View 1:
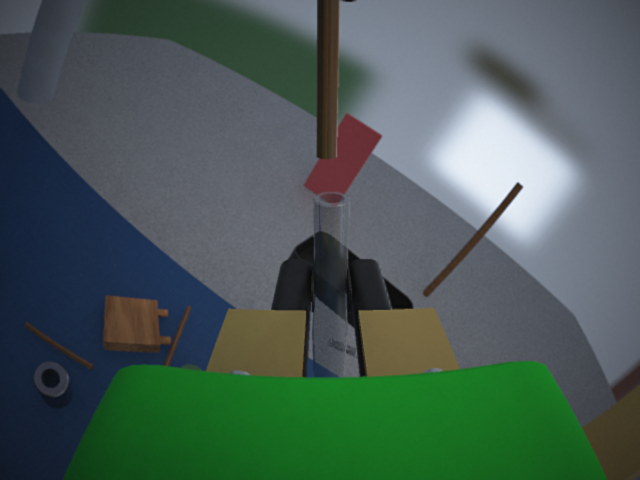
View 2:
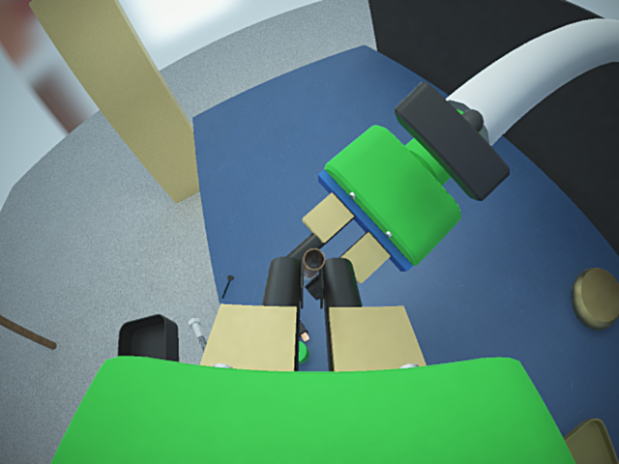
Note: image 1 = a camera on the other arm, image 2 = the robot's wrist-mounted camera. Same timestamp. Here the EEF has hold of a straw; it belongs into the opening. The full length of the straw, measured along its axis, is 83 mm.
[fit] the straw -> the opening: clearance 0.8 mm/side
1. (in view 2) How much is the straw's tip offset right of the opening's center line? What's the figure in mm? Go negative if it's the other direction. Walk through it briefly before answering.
Tip at [309, 273], opening at [308, 270]
Gap along the axis ≈ 12.2 mm
Pushed straight in, it lands at [308, 274]
Its miss has a component of 0.2 px right
Scale that way ≈ 1.75 px/mm
Offset = 0.2 / 1.75 = 0.1 mm
Answer: 0.1
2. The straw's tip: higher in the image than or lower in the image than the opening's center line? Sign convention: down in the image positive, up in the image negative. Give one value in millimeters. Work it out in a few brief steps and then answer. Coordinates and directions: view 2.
Tip at [309, 273], opening at [308, 270]
Gap along the axis ≈ 12.2 mm
Pushed straight in, it lands at [308, 274]
Its miss has a component of 3.4 px down in the image
Scale that way ≈ 1.74 px/mm
Offset = 3.4 / 1.74 = 2.0 mm
Answer: 2.0
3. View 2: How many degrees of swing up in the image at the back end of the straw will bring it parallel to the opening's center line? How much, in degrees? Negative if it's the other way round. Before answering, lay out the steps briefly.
Tip at [309, 273]
50 mm back along its center line: [311, 267]
If it were straight, that would be at [313, 267]
The difference has a component of 0.0 px down in the image
At about 2.71 px/mm, that's 0.0 / 2.71 = 0.0 mm
Its back end leans asin(0.0 / 50) = 0° that way
Answer: 0
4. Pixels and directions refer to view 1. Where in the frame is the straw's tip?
[326, 156]
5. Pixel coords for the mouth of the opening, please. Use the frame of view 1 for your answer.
[331, 198]
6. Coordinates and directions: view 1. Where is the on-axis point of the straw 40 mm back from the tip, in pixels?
[328, 13]
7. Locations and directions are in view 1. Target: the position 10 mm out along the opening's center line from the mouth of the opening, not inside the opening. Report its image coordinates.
[332, 165]
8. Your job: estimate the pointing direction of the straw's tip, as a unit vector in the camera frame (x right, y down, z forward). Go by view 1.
[-0.01, 0.87, 0.49]
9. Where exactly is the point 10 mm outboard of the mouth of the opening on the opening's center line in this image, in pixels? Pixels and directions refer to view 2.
[309, 269]
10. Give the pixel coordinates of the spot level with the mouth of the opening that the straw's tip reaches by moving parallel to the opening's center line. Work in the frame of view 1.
[326, 196]
